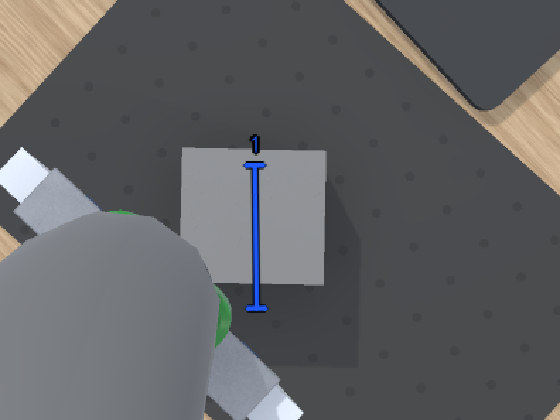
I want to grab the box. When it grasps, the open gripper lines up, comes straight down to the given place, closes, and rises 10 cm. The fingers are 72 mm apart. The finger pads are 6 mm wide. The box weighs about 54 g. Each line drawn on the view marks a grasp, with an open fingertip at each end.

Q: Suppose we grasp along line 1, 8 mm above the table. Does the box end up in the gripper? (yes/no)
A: no
